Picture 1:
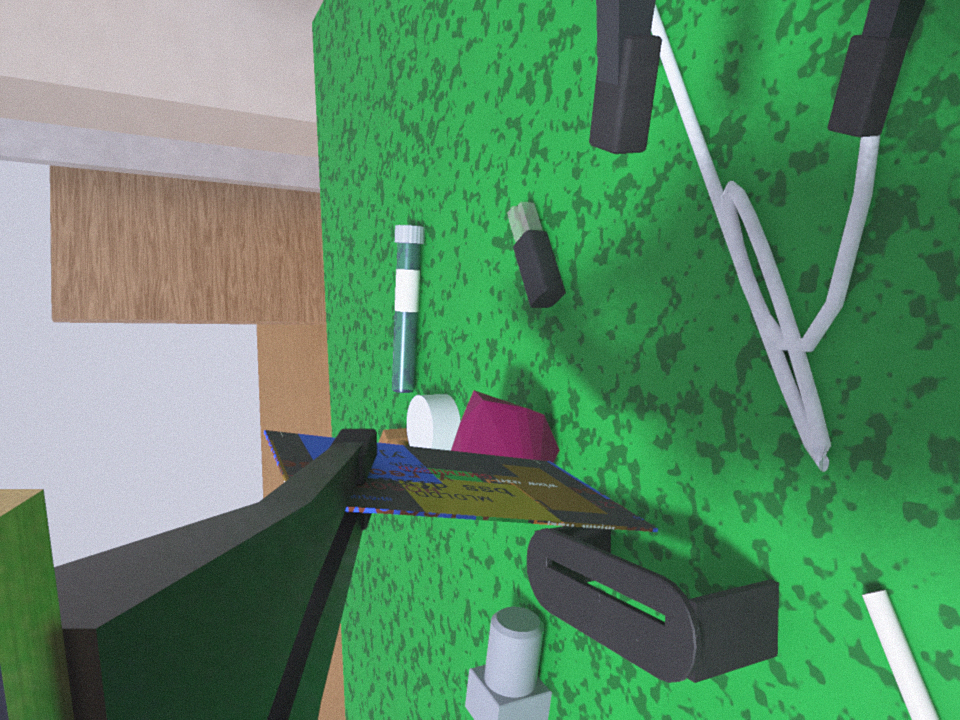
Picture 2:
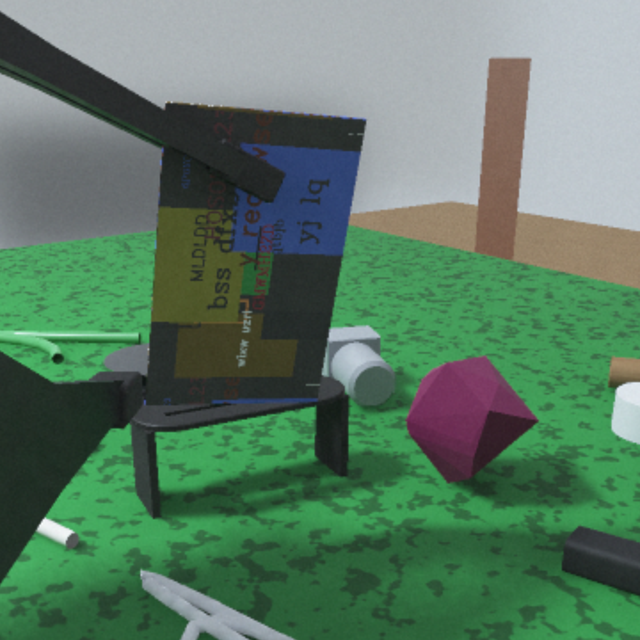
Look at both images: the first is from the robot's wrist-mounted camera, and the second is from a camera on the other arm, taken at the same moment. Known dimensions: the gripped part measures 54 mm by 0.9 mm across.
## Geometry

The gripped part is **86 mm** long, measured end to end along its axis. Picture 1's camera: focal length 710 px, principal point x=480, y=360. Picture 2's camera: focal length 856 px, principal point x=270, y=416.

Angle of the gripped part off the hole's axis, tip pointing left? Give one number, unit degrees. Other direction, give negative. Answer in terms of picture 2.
8

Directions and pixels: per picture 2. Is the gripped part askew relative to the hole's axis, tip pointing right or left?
left

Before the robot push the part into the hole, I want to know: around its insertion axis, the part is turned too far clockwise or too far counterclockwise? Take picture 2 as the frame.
Too far clockwise

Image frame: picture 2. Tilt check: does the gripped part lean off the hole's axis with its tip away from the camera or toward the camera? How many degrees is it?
away, 7 deg

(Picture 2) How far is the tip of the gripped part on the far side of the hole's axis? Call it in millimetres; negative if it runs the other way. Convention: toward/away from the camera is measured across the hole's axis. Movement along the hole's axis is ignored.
-37.7

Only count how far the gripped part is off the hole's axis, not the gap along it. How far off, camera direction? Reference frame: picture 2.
37.7 mm too close to the camera.
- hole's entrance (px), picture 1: x=598, y=588
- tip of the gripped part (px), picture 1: x=597, y=492
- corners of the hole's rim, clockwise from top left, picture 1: x=546, y=557, x=664, y=615, x=664, y=626, x=546, y=566
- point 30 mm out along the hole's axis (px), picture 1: x=515, y=606
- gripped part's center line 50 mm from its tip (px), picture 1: x=427, y=476
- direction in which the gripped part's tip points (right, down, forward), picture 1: [0.90, 0.15, 0.41]
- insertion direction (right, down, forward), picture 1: [0.87, -0.01, 0.49]
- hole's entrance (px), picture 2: x=241, y=401
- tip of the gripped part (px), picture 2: x=233, y=403
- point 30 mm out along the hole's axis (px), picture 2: x=239, y=318
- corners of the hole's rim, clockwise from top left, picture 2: x=164, y=413, x=310, y=387, x=314, y=390, x=166, y=415
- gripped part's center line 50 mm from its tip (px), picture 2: x=253, y=245
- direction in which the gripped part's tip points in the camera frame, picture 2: [-0.13, 0.87, 0.48]
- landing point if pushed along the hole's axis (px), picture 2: x=234, y=445
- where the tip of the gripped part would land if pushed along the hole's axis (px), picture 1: x=636, y=487

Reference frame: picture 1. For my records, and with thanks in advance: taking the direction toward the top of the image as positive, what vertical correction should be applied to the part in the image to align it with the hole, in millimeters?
-26.1 mm

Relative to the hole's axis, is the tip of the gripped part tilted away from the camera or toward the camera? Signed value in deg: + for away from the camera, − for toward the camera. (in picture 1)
-1
